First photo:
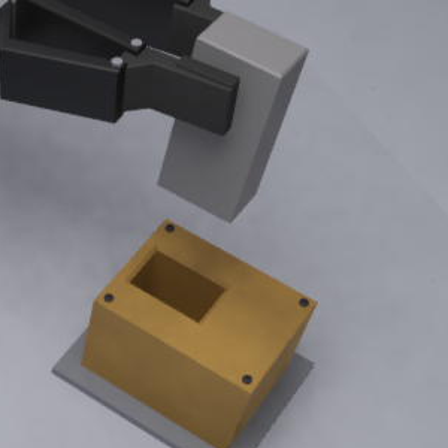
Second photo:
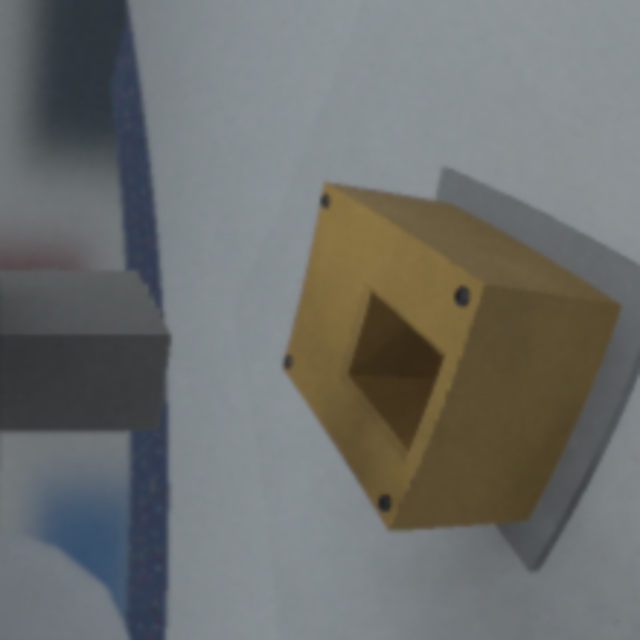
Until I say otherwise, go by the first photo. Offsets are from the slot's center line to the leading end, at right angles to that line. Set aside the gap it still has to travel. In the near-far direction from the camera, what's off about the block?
It's too near the camera.
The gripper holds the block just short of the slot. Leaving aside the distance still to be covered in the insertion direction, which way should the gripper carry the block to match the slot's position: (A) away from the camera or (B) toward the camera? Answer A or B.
A
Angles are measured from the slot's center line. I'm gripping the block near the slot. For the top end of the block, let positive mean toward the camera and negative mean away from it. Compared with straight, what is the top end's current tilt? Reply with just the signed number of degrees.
-4
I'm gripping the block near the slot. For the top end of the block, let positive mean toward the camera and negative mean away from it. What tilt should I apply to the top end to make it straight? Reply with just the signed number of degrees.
4
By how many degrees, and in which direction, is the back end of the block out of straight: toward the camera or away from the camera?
4°, away from the camera
